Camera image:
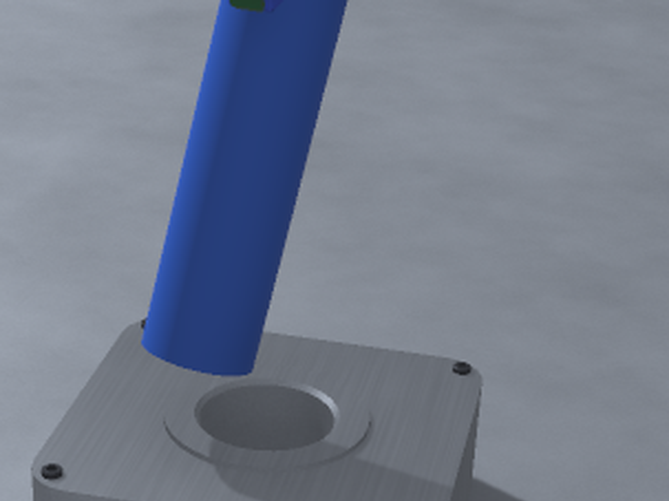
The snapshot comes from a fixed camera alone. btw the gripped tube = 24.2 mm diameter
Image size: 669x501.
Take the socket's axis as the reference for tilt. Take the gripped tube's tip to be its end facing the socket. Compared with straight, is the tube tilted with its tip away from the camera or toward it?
It's tilted with its tip toward the camera.
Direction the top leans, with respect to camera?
Away from the camera.
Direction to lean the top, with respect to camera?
Toward the camera.
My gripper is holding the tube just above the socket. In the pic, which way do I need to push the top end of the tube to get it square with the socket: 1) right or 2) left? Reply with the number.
2
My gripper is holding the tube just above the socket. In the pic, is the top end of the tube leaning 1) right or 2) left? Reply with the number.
1
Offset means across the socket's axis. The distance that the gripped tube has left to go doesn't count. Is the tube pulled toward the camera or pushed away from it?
pulled
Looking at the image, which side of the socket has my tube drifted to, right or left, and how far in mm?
Left, 15.2 mm
